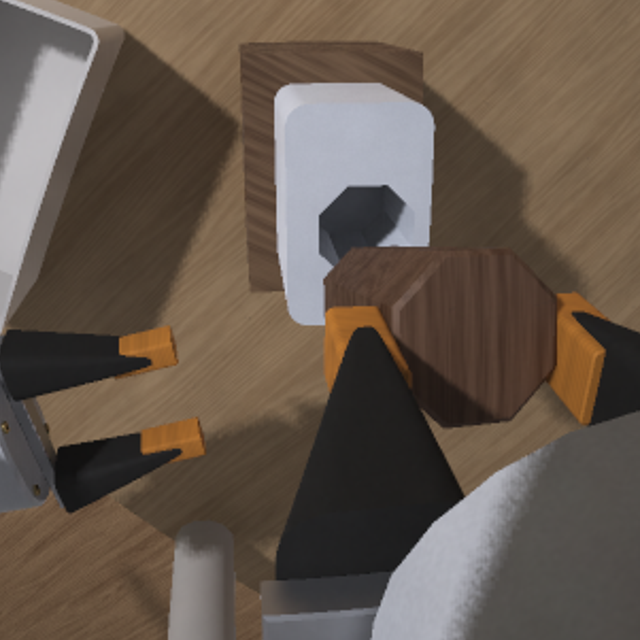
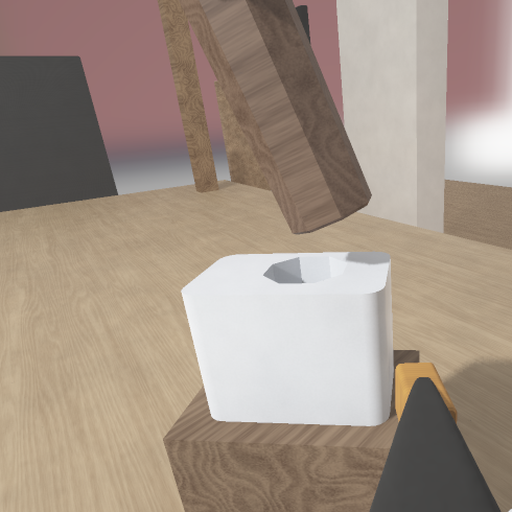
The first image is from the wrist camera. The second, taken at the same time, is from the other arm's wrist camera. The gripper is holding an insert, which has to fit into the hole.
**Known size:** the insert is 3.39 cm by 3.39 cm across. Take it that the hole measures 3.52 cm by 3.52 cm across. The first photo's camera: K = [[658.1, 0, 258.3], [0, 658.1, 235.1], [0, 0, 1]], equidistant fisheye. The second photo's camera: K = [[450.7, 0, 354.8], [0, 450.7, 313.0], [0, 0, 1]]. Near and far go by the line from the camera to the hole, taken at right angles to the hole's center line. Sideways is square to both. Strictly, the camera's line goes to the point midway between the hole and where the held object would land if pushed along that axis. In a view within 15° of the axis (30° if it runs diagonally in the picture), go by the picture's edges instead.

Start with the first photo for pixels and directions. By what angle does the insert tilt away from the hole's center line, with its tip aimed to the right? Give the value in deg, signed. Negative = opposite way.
-9
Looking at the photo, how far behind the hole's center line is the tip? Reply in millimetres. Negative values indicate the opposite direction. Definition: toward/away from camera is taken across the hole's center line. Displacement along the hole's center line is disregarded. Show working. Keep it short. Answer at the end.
The first photo: tip at (373,296), hole at (367,232)
The second photo: tip at (333,216), hole at (305,268)
Let g be the gap along the axis, d the offset away from the first photo's camera, and s the offset to the right in the first photo
s ≈ -8.4 mm
In the first photo it looks 19.8 mm out along the axis: 0.38 g + 0.92 d + 0.04 s = 19.8
In the second photo it looks 20.1 mm out along the axis: 0.95 g + 0.07 d + 0.31 s = 20.1
Solving: g = 23.0 mm, d = 12.4 mm
So: 12.4
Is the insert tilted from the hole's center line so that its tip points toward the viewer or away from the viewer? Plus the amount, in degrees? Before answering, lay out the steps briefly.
Tip at (373,296)
50 mm back along its center line: (410,311)
If it were straight, that would be at (408,373)
The difference has a component of 47.6 px toward the viewer
At about 3.12 px/mm, that's 47.6 / 3.12 = 15.3 mm
Its rear end leans asin(15.3 / 50) = 18° that way, so its tip points away from the viewer
So: 18° away
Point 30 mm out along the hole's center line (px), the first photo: (384,263)
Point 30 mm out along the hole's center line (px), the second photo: (298,200)
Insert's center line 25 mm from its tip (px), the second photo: (307,158)
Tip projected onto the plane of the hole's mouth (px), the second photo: (338,269)
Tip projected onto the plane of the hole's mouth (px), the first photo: (361,270)
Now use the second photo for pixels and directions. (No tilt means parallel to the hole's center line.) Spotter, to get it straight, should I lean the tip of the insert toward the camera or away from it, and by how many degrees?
Away from the camera, 5°
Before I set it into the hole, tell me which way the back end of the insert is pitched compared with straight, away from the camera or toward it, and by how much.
Away from the camera by 5°
